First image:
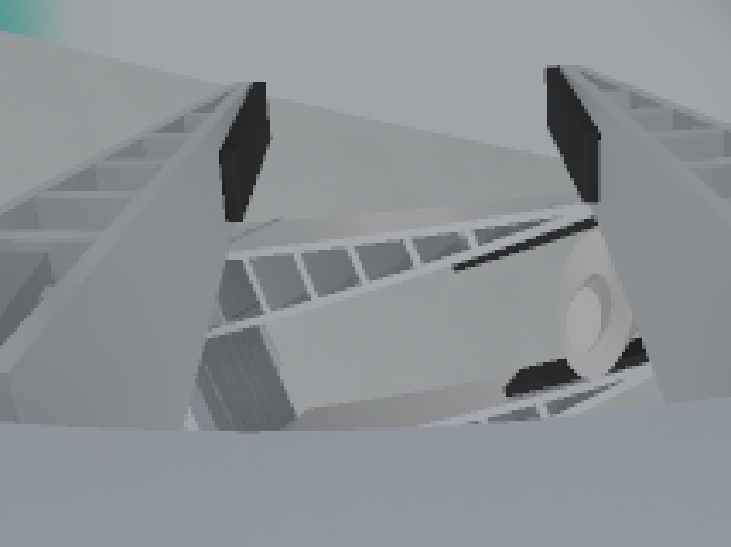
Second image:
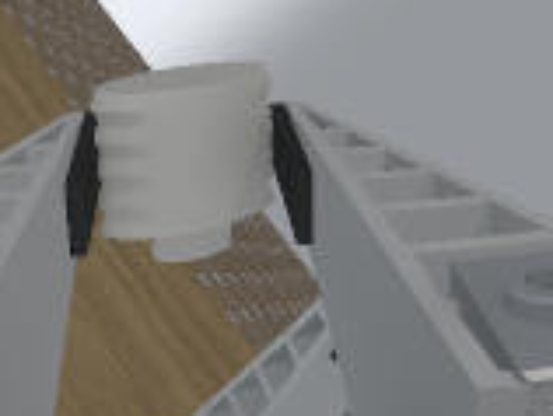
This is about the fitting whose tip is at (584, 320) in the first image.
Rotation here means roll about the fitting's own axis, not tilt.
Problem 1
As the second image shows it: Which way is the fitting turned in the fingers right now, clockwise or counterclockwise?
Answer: Counterclockwise
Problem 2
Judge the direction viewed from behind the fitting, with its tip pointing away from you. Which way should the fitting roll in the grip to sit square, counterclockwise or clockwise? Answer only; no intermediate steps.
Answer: Clockwise
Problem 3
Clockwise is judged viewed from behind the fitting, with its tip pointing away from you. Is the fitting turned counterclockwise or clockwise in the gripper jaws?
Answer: Counterclockwise
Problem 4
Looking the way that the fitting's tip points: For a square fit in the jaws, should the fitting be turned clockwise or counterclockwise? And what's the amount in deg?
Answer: Clockwise, 27 degrees
